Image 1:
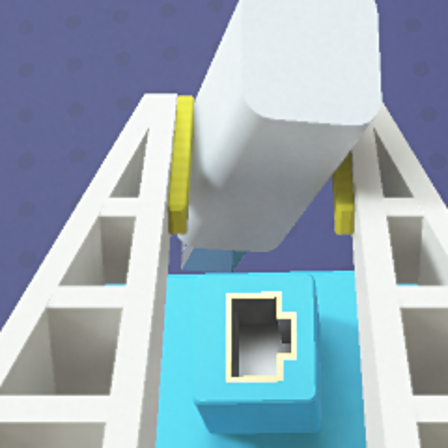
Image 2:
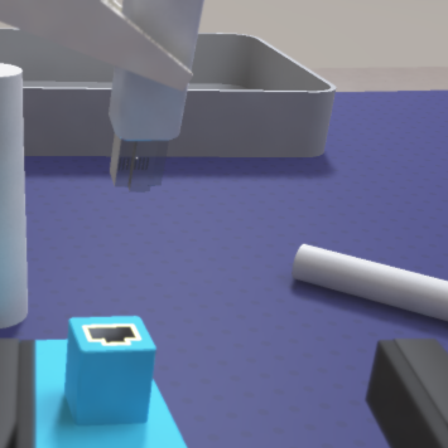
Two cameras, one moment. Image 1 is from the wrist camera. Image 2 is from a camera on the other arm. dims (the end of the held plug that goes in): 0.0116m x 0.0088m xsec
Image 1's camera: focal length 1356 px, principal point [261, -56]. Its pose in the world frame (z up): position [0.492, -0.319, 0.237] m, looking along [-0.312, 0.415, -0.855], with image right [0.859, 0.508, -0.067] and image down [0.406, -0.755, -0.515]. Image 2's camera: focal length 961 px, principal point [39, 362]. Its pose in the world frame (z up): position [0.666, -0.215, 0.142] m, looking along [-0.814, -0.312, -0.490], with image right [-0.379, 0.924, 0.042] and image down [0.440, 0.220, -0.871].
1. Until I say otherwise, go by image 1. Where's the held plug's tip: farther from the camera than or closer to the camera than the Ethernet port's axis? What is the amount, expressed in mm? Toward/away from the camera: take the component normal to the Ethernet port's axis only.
farther, 4.1 mm
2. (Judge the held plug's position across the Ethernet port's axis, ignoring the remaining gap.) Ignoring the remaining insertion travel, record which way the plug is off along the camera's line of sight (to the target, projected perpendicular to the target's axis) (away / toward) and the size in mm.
Away, 4.1 mm
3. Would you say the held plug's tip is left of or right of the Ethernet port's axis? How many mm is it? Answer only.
left, 2.2 mm
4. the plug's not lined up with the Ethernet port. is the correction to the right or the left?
to the right
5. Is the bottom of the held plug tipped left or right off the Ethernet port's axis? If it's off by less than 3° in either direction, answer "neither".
left
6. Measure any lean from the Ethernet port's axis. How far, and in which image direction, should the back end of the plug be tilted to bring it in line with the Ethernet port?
15° to the left
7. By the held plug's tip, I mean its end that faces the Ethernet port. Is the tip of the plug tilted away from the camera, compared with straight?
Yes
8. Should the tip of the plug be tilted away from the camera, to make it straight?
No
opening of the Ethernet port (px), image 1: [254, 336]
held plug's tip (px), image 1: [207, 228]
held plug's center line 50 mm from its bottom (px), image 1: [296, 74]
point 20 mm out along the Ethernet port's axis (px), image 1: [244, 299]
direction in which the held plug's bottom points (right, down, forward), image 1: [-0.21, 0.49, 0.85]
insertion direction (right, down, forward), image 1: [0.07, 0.51, 0.85]
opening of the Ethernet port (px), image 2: [111, 332]
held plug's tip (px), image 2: [135, 179]
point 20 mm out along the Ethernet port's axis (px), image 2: [117, 262]
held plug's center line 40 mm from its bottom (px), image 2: [159, 24]
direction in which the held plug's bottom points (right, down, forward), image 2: [-0.06, 0.70, 0.71]
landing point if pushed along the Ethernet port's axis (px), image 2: [121, 326]
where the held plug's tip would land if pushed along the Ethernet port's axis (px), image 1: [233, 315]
